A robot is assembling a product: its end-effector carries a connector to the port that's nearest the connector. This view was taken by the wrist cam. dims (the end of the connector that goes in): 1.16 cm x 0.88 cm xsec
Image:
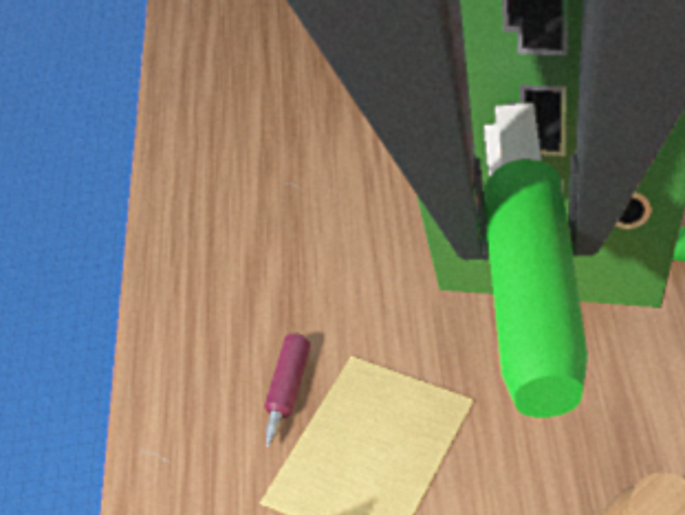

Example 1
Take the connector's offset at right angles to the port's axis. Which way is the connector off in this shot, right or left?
It's off to the left.
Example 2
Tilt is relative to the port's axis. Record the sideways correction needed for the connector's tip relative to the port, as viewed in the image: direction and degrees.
Right, 13°
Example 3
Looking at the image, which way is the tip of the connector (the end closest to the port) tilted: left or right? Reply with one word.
left
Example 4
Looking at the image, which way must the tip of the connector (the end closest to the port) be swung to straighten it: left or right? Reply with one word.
right
